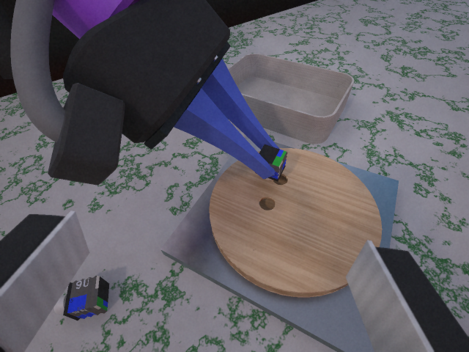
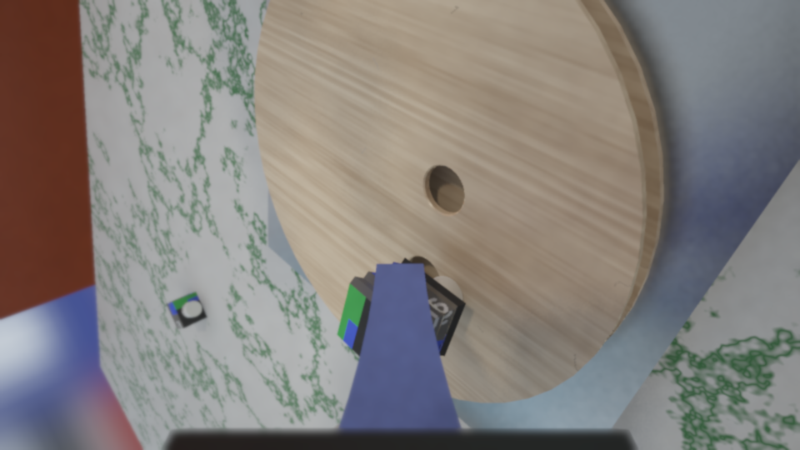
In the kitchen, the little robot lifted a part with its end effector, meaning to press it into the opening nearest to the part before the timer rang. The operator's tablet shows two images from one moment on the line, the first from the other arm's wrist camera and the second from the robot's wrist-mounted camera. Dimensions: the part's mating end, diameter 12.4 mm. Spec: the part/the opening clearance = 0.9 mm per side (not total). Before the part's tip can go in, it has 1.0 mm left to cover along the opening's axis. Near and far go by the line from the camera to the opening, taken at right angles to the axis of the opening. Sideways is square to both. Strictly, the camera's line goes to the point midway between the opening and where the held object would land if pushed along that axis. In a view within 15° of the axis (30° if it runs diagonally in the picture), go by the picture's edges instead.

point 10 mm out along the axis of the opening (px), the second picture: (400, 290)
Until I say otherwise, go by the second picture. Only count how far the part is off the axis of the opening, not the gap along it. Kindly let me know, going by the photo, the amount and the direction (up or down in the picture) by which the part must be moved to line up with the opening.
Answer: Up, 8.5 mm
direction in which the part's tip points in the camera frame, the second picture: [0.67, -0.20, 0.71]
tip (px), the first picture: (269, 175)
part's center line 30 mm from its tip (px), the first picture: (271, 156)
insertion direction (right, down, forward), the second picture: [0.69, -0.33, 0.65]
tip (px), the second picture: (446, 295)
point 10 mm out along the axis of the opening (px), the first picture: (281, 172)
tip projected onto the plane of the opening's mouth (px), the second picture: (448, 293)
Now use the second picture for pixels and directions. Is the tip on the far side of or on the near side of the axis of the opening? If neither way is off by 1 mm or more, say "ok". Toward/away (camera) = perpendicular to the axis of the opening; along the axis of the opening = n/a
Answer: near side
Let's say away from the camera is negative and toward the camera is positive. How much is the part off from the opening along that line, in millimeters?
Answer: +6.4 mm
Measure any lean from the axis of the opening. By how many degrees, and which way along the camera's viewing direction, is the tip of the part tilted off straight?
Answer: 6° away from the camera
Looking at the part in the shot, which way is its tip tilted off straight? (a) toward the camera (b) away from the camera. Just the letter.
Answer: b
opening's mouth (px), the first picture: (280, 179)
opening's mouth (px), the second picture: (422, 277)
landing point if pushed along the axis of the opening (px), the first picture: (269, 176)
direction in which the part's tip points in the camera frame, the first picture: [0.08, 0.54, 0.84]
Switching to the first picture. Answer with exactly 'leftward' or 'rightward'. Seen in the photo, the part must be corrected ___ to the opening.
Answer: rightward
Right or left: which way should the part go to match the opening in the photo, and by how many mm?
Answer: Right, 10.5 mm
